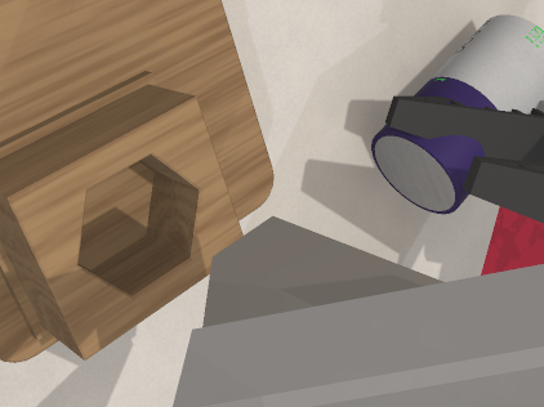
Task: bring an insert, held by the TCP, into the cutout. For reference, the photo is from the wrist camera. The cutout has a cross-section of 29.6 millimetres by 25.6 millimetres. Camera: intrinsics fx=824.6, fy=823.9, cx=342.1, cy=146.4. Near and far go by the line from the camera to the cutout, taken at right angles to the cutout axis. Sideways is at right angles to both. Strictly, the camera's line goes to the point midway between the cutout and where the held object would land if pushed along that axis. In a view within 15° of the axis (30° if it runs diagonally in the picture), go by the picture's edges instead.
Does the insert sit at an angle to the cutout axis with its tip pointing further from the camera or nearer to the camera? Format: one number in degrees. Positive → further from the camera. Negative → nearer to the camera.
0
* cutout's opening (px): (142, 226)
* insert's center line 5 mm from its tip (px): (275, 297)
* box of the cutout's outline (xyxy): [80, 158, 199, 293]
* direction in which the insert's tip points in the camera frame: [-0.68, -0.18, 0.71]
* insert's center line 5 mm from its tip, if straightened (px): (275, 297)
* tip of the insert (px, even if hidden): (257, 287)
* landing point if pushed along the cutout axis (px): (138, 229)
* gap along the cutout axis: 39.2 mm
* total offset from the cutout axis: 1.0 mm
